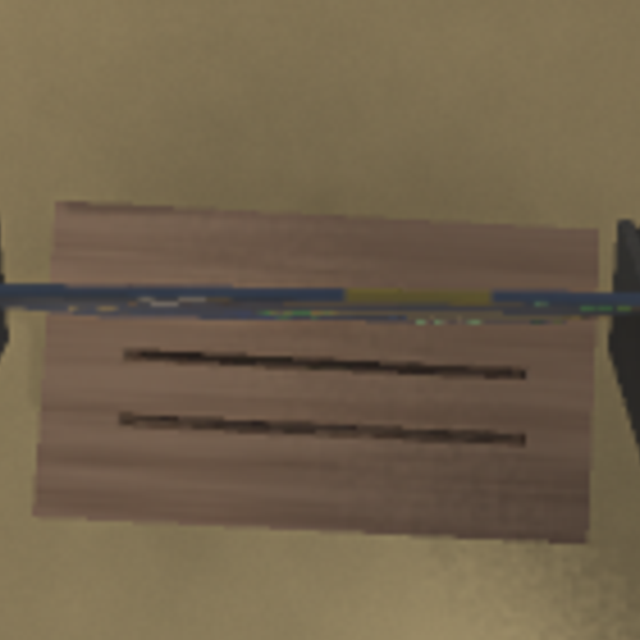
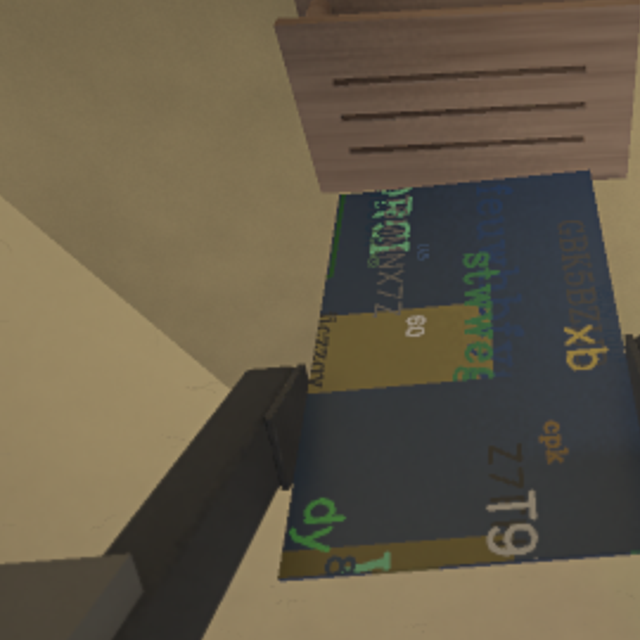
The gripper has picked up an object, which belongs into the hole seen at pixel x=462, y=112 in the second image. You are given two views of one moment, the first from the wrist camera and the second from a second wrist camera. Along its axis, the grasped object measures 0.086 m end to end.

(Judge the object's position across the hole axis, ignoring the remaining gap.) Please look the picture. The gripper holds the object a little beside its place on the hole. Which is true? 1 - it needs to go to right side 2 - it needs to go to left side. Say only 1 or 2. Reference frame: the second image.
2

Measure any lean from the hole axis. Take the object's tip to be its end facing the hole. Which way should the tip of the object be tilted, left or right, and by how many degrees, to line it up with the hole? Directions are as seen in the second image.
Right, 2.0 degrees

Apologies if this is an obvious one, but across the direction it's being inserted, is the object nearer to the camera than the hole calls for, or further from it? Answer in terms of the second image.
further

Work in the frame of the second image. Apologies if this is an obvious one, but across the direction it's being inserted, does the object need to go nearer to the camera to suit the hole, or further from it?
nearer

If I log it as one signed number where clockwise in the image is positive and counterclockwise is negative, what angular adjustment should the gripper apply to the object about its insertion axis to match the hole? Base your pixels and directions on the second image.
2.2°

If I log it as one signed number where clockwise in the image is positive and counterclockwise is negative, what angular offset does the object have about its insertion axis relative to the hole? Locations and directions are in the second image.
-2.2°
